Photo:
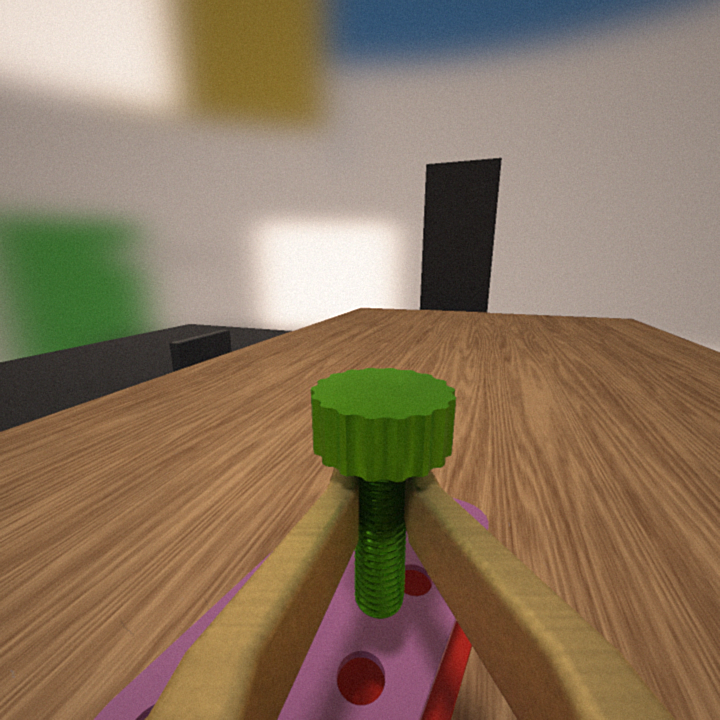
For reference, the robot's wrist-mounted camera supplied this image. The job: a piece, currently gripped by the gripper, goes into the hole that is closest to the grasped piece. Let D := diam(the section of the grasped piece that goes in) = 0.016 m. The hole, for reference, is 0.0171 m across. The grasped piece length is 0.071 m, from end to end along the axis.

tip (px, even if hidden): (379, 596)
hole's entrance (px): (361, 676)
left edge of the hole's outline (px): (336, 675)
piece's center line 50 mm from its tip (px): (381, 459)
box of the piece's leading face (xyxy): [356, 577, 401, 618]
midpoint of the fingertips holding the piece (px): (380, 481)
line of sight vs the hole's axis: 33.4°
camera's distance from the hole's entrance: 16.6 cm
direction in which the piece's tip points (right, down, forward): [0.00, 0.96, 0.27]
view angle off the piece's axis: 40.8°
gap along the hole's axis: 0.0352 m
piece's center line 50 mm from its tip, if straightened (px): (381, 457)
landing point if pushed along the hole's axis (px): (377, 677)
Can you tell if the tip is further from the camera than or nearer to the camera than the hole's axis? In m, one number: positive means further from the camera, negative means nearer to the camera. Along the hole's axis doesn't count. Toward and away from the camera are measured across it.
0.0000
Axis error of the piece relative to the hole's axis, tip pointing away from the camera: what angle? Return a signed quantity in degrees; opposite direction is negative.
0.7
